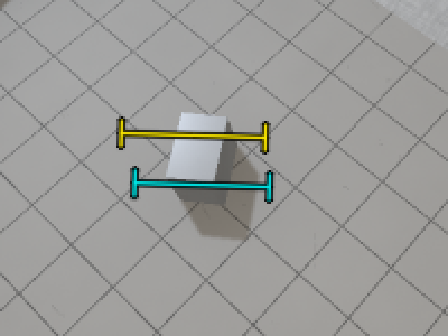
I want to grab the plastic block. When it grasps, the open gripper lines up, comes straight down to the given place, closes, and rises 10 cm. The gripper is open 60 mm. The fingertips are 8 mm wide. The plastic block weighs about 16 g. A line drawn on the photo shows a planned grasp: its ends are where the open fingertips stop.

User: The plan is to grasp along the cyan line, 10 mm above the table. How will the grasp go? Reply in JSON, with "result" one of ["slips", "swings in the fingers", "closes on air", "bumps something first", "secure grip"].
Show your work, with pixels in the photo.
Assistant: Open fingertips: (134, 182) and (269, 186)
Way in: clear.
The fingers overlap it by 18 mm from their tips.
Width at the pads: 20 mm
Once gripped, the pads press on it head-on.
Weight: about 16 g
Center of mass: (203, 159), 10 mm horizontally from the middle of where it's gripped
The pads can hold that.
Answer: {"result": "secure grip"}
